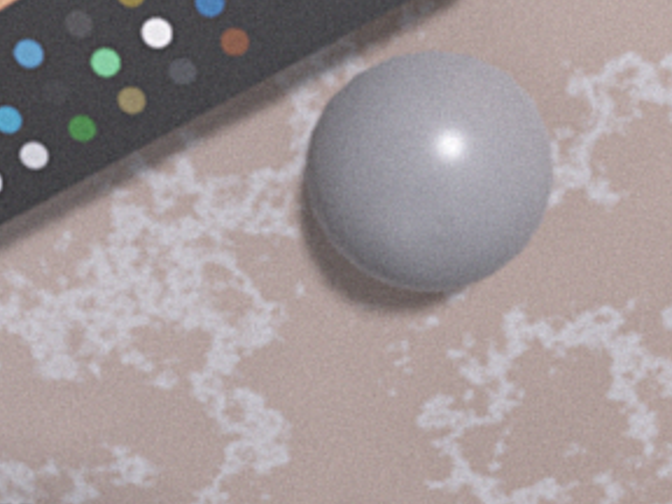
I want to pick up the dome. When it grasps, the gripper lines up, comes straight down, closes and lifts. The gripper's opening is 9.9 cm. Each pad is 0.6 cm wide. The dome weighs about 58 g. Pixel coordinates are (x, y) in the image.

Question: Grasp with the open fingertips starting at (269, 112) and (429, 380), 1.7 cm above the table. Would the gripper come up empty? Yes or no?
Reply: Yes
